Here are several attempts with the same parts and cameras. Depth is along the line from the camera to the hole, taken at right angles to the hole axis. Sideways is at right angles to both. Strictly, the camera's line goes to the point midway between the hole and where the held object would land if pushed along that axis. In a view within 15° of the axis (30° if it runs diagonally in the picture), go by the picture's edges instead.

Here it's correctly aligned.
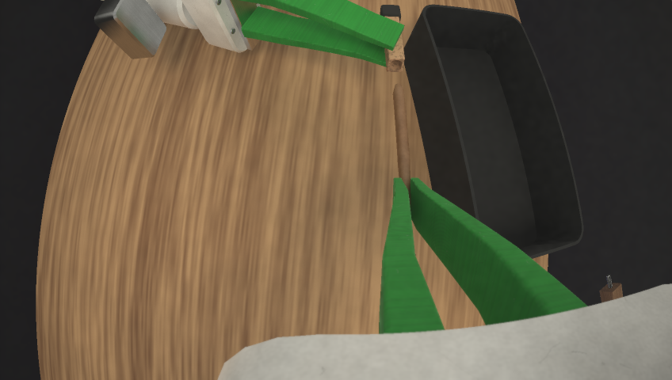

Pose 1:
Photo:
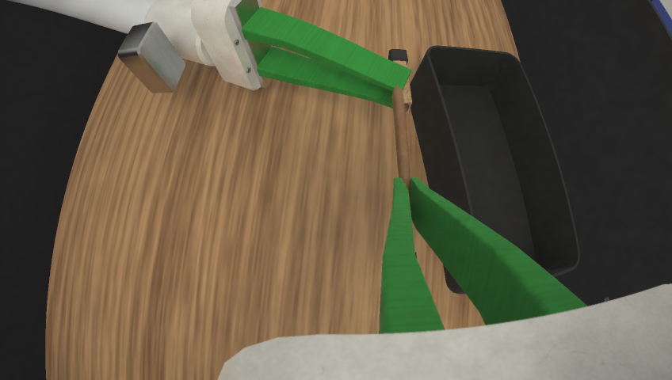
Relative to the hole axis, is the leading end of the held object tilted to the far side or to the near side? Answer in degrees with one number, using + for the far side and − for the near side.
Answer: -3

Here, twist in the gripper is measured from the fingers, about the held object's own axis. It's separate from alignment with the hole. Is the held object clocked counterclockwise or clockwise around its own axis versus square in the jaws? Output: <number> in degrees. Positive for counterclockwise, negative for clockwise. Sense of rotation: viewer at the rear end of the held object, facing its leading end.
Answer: 0

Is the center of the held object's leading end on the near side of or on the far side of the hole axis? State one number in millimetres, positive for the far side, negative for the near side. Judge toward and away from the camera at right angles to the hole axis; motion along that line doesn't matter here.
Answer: -23

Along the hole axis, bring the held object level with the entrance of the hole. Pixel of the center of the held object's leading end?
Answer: (396, 88)

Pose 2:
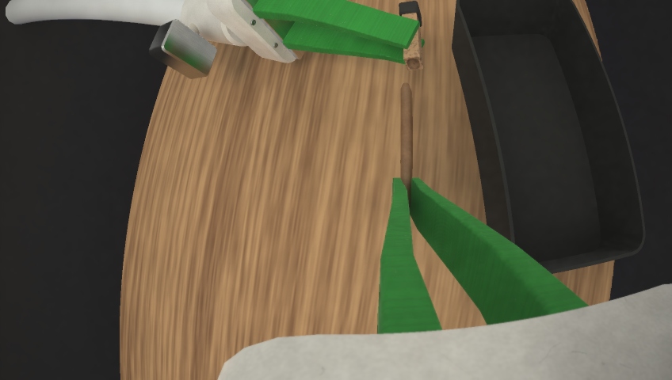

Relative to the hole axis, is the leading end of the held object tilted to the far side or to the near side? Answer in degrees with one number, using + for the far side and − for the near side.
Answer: 0

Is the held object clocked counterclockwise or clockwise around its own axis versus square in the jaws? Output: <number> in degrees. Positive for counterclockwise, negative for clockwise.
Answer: 20

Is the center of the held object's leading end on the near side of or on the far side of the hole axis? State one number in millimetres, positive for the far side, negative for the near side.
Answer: 2

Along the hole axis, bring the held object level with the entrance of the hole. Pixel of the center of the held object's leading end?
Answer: (405, 65)

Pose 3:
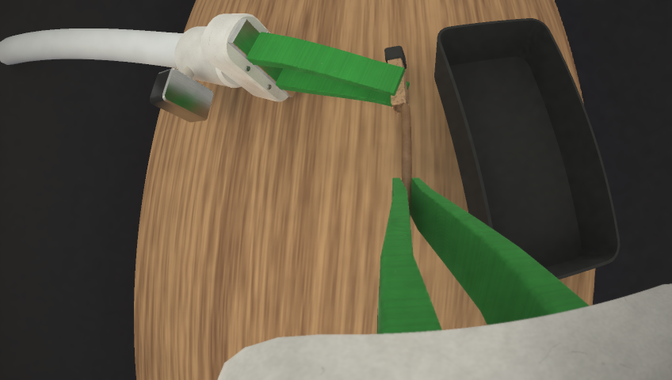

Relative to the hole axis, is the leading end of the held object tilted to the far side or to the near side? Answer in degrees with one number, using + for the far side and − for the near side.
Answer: 19

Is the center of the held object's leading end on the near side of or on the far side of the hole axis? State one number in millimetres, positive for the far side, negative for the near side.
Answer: -4

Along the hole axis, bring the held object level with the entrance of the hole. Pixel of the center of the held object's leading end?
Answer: (405, 105)

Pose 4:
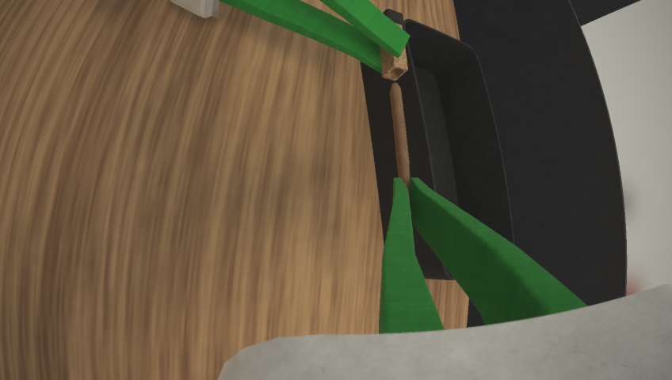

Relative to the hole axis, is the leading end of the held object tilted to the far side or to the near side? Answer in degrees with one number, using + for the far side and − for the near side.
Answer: -1

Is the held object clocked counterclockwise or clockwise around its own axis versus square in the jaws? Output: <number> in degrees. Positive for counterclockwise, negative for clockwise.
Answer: 1

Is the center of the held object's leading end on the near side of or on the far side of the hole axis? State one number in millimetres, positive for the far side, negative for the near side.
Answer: 1

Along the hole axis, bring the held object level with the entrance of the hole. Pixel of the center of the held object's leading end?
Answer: (393, 74)

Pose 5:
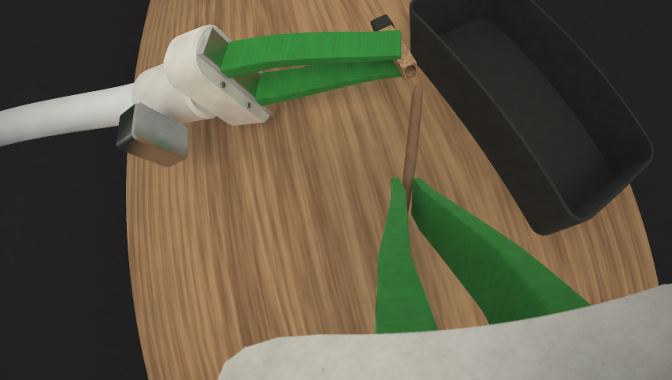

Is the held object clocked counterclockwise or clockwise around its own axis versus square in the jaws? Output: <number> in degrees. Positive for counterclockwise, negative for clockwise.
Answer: 1

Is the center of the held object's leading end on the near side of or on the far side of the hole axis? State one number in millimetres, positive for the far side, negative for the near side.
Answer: 1

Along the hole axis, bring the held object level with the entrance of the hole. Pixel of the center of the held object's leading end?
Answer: (409, 73)

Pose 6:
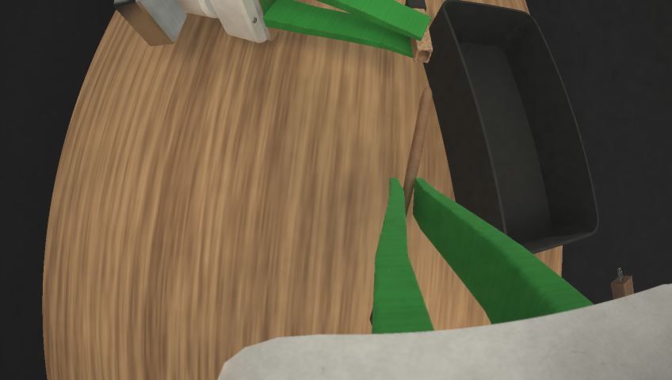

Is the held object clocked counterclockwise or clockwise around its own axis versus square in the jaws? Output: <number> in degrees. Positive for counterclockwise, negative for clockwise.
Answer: 0

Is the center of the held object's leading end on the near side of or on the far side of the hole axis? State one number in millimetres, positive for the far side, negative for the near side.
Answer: 2

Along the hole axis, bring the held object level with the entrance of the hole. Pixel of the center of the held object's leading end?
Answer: (422, 58)

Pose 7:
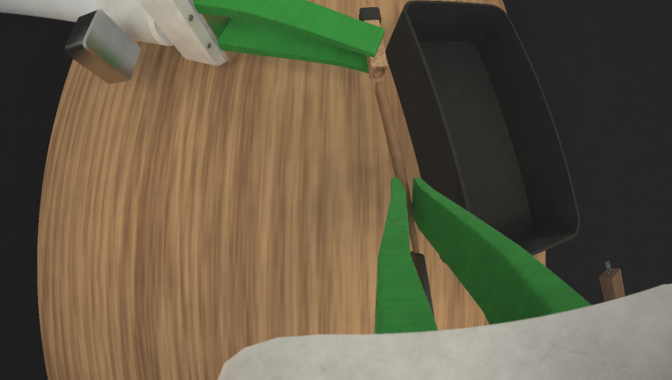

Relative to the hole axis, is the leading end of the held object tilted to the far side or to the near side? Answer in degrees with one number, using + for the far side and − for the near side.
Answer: -4

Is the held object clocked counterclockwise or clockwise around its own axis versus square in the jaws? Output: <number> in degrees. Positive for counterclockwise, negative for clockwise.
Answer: 2

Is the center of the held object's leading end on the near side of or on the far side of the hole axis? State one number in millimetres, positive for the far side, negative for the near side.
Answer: -2

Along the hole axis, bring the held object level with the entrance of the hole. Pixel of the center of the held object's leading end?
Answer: (376, 71)
